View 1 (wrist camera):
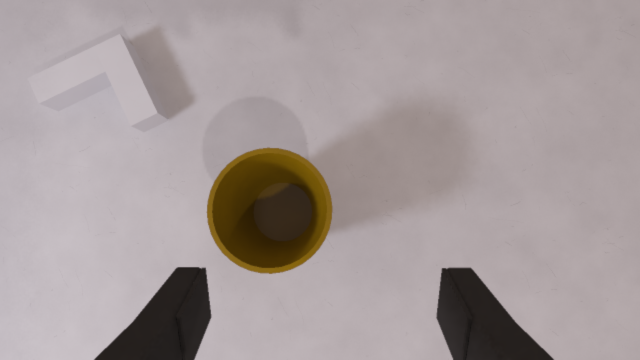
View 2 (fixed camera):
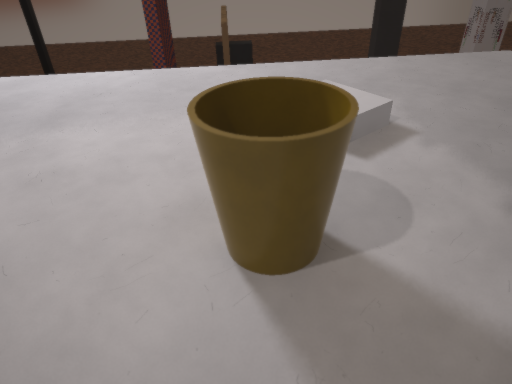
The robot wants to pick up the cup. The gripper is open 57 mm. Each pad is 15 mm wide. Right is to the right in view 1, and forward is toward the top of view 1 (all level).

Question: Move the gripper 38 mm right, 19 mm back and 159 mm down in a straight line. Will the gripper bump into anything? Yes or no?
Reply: No
